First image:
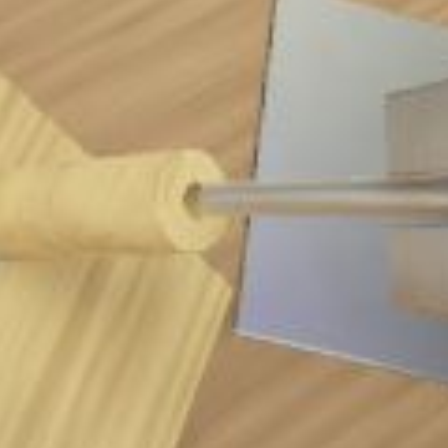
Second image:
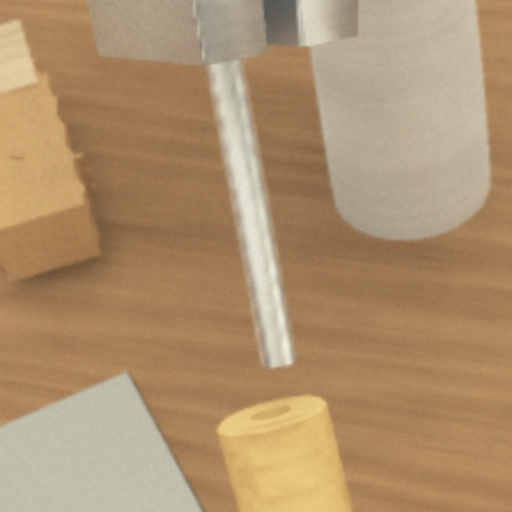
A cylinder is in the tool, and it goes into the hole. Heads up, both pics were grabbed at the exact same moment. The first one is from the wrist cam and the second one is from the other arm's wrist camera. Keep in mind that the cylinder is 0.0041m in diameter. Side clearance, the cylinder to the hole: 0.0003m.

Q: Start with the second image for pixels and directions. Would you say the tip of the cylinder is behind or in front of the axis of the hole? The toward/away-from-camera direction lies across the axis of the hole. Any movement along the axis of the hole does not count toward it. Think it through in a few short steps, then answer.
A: The second image: tip at (279, 362), hole at (270, 413)
The first image: tip at (211, 198), hole at (196, 200)
Let g be the gap along the axis, d the offset away from the second image's camera, and s the offset to the right in the second image
s ≈ 2.4 mm
In the second image it looks 5.2 mm out along the axis: 0.97 g + 0.23 d = 5.2
In the first image it looks -0.1 mm across the axis (down is positive): 0.61 d + 0.79 s = -0.1
Solving: g = 6.1 mm, d = -3.3 mm
Answer: In front
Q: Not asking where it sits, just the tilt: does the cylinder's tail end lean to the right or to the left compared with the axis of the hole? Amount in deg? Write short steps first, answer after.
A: Tip at (279, 362)
30 mm back along its center line: (228, 87)
If it were straight, that would be at (210, 90)
The difference has a component of 18.5 px to the right
At about 9.46 px/mm, that's 18.5 / 9.46 = 2.0 mm
Its tail end leans asin(2.0 / 30) = 4° that way, so its tip points to the left
Answer: 4 degrees right
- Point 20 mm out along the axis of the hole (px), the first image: (328, 191)
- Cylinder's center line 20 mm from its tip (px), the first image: (347, 197)
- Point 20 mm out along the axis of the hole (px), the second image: (226, 242)
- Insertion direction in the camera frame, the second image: [0.23, 0.93, 0.29]
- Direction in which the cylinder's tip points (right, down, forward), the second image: [0.17, 0.94, 0.29]
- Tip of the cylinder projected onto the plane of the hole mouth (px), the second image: (293, 414)
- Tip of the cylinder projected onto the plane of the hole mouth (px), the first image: (173, 201)
